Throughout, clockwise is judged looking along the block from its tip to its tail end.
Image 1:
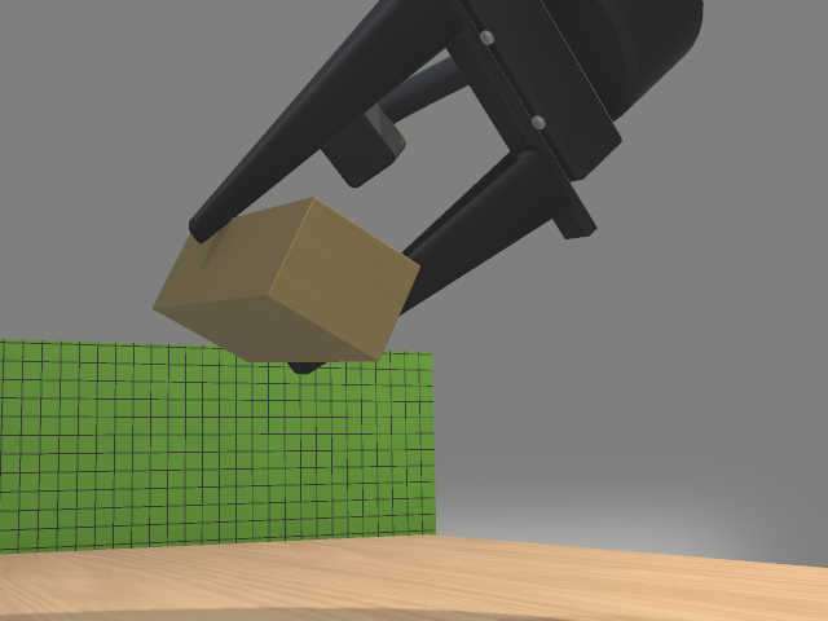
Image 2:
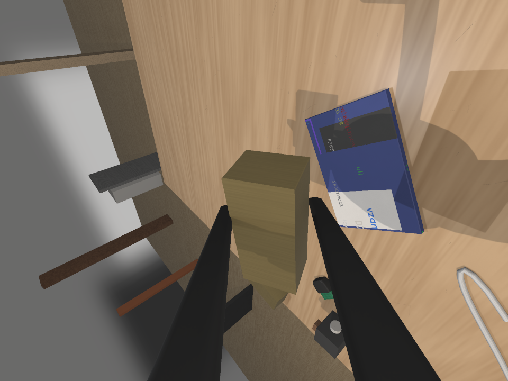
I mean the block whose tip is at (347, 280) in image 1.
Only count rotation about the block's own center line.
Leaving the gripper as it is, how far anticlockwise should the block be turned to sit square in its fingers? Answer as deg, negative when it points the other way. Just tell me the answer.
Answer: -23

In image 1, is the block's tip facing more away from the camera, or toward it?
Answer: Toward

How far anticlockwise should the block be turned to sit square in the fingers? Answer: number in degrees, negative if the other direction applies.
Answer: -23
